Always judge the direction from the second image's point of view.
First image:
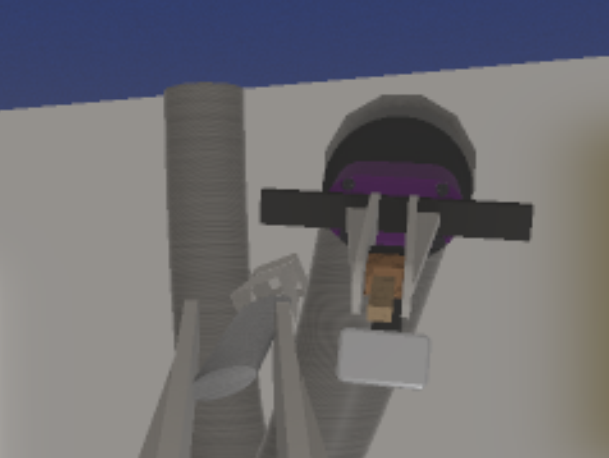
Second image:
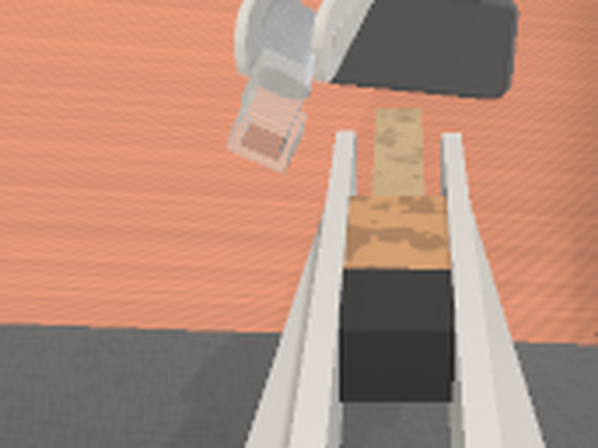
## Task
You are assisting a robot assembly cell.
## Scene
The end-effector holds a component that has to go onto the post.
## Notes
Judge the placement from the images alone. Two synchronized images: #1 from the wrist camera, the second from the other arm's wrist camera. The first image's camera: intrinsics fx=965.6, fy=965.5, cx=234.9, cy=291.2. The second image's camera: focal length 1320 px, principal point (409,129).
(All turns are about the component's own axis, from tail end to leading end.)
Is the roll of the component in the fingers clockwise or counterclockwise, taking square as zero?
clockwise
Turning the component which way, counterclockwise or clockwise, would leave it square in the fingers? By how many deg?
24° counterclockwise
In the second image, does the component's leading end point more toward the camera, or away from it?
toward
